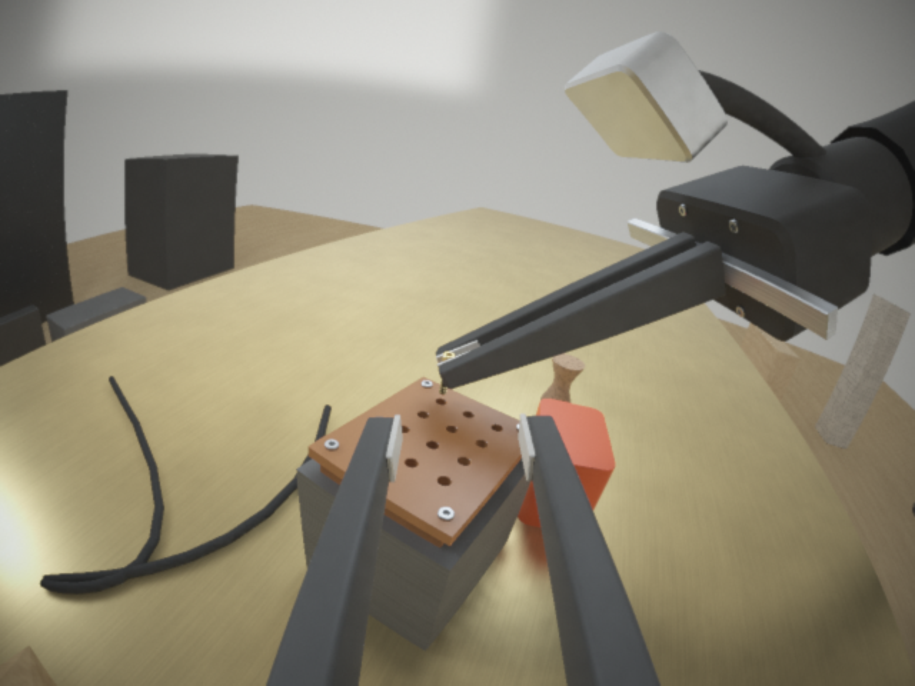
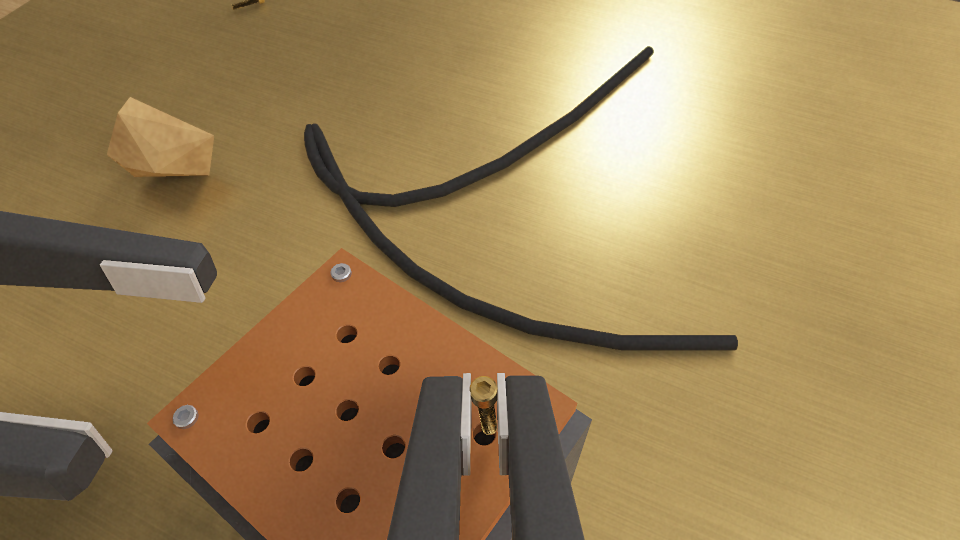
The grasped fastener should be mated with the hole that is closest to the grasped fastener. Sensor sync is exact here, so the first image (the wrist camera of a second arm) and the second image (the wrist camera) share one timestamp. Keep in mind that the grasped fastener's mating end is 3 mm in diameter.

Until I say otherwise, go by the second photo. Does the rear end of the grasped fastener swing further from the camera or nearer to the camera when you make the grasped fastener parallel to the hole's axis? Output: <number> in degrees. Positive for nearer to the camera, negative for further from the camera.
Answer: +1

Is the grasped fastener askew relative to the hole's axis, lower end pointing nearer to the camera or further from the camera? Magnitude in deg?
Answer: 1° nearer

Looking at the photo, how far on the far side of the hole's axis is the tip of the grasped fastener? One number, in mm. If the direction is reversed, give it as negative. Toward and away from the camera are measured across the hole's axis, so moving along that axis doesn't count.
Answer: 0

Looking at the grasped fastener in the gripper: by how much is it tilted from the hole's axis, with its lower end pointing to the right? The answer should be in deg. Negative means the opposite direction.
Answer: +3

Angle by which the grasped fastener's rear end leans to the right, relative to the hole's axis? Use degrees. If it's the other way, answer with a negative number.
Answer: -3

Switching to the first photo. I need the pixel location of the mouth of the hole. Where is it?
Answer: [441, 401]

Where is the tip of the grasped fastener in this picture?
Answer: [442, 392]

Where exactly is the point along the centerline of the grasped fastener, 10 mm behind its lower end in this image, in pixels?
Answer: [446, 371]

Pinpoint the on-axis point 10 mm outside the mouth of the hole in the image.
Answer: [445, 379]

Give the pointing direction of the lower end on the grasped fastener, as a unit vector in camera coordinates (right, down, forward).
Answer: [-0.16, 0.87, 0.46]

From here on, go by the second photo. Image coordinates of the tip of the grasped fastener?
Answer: [489, 427]

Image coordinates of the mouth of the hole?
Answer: [484, 434]

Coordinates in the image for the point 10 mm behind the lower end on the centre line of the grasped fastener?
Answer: [486, 406]

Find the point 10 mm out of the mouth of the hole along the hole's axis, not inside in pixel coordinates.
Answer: [483, 413]

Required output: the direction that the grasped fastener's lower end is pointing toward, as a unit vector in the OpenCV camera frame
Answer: [0.07, 0.59, 0.80]

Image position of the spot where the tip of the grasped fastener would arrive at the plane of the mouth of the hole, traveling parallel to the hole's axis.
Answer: [489, 434]

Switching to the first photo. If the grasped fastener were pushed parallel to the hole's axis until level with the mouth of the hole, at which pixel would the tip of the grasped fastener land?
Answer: [441, 400]

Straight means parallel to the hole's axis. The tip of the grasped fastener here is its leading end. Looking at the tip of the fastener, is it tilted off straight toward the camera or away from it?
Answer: Away

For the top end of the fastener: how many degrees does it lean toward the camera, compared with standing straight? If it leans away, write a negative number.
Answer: +3°
